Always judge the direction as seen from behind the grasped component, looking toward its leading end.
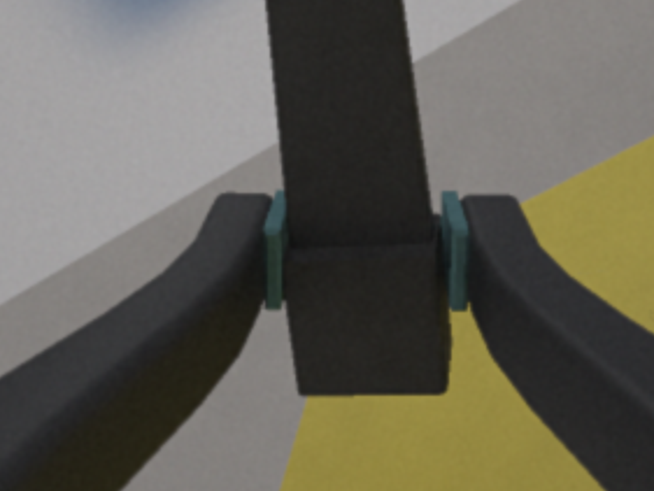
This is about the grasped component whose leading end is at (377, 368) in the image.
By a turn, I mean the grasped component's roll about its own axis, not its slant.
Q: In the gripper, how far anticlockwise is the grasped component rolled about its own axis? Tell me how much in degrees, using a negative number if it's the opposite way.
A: -8
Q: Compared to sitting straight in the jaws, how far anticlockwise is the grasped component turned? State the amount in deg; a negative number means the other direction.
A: -8
